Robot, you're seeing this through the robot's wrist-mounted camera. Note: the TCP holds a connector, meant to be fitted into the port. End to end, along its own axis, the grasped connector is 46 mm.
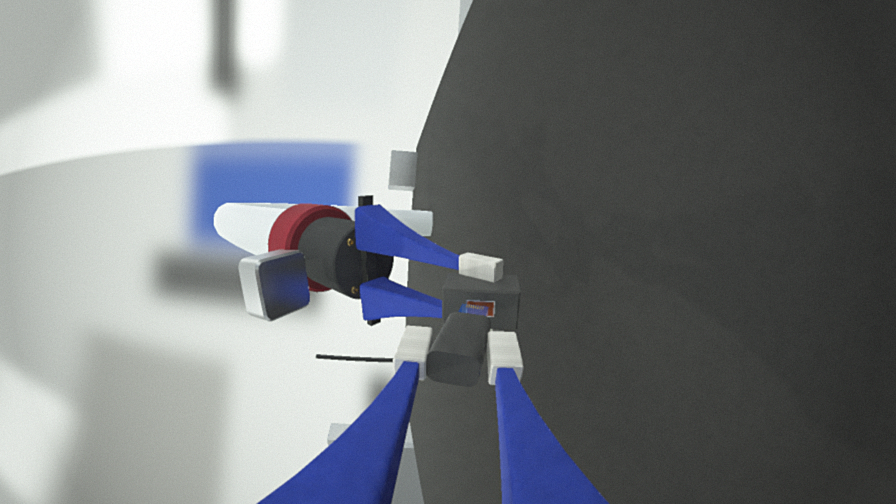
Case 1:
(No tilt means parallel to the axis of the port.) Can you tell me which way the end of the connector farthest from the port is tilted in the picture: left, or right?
Left

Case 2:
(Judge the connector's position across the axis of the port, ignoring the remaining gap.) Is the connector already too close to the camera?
Yes

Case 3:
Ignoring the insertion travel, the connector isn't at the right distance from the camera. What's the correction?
Move it farther from the camera.

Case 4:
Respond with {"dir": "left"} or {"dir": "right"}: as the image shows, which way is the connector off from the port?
{"dir": "left"}

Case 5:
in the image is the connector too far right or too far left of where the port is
too far left
